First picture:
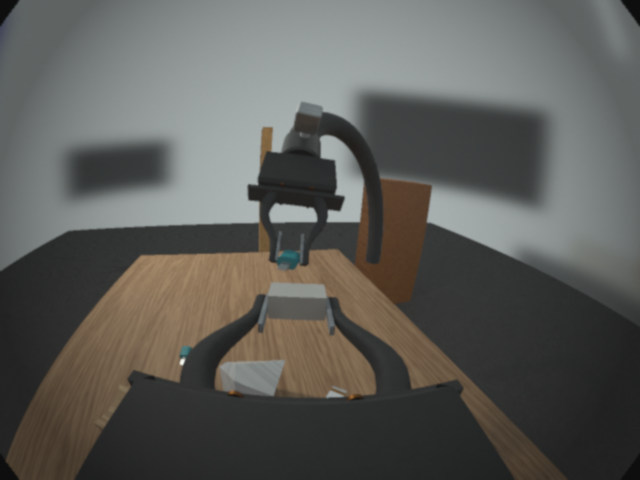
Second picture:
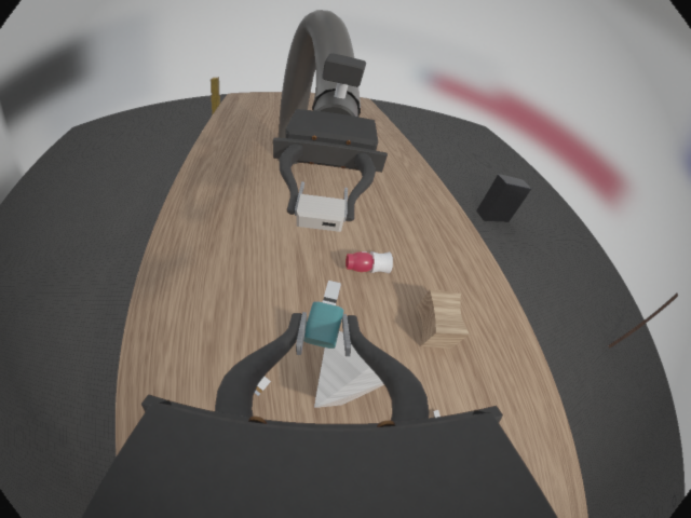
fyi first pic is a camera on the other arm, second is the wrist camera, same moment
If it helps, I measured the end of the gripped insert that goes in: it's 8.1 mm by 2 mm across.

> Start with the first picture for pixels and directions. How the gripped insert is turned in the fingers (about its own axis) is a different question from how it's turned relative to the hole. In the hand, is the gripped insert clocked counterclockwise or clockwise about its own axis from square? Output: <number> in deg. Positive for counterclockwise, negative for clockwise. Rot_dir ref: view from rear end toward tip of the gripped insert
0

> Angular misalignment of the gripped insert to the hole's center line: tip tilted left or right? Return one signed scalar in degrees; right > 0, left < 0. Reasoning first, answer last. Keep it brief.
Tip at (281, 269)
30 mm back along its center line: (289, 259)
If it were straight, that would be at (284, 258)
The difference has a component of 5.3 px right
At about 1.02 px/mm, that's 5.3 / 1.02 = 5.2 mm
Its rear end leans asin(5.2 / 30) = 10° that way, so its tip points left
Answer: -10

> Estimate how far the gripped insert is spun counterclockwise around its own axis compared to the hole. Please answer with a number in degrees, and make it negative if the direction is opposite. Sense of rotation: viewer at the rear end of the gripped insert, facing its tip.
4

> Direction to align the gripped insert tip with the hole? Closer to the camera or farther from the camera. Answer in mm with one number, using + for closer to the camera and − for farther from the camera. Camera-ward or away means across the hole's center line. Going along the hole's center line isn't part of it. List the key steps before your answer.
The first picture: tip at (281, 269), hole at (287, 291)
The second picture: tip at (334, 282), hole at (328, 224)
Let g be the gap along the axis, d the offset away from the first picture's camera, and s the offset to the right in the first picture
s ≈ -6.7 mm
In the first picture it looks 18.0 mm out along the axis: 0.44 g - 0.9 d - 0.04 s = 18.0
In the second picture it looks 36.0 mm out along the axis: 0.73 g + 0.68 d + 0.07 s = 36.0
Solving: g = 46.9 mm, d = 3.2 mm
Answer: 3.2
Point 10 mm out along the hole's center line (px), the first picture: (287, 285)
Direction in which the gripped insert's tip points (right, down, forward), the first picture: [-0.10, 0.22, -0.97]
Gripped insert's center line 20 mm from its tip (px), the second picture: (327, 310)
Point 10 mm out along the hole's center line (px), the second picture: (327, 234)
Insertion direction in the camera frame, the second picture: [0.03, -0.81, 0.58]
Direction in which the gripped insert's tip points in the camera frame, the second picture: [0.20, -0.78, 0.59]
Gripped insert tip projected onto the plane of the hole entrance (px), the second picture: (338, 227)
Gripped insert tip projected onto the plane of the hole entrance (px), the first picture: (276, 294)

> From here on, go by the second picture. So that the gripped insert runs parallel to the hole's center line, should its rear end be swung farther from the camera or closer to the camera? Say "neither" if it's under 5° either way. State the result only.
neither

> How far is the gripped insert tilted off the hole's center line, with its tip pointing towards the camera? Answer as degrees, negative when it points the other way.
0
